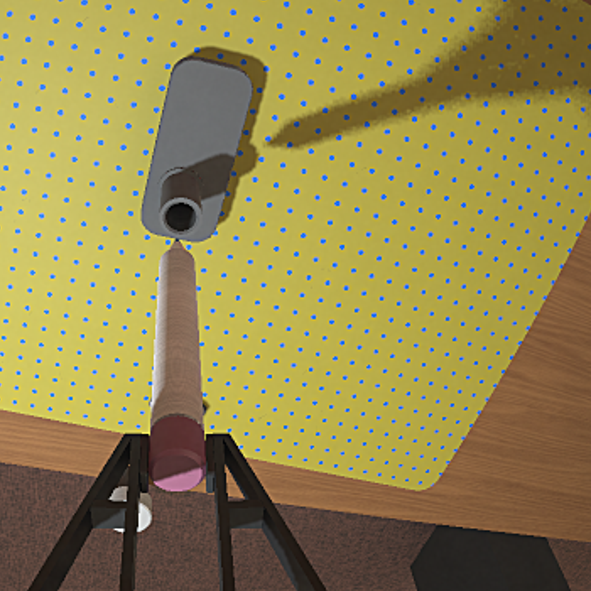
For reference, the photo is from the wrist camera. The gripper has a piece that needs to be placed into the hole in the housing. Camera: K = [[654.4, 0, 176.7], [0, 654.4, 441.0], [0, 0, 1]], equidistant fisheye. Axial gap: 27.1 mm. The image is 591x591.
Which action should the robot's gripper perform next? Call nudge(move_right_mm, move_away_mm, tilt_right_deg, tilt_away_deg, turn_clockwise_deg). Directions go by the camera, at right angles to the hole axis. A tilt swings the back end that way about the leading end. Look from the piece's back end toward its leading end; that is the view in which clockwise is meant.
nudge(1.7, 0.3, 0, 0, 0)
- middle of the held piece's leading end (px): (177, 240)
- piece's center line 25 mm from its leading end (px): (177, 265)
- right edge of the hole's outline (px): (196, 217)
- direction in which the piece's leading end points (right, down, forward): [0.00, -0.64, 0.77]
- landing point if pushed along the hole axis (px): (177, 217)
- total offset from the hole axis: 1.7 mm
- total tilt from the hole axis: 0°
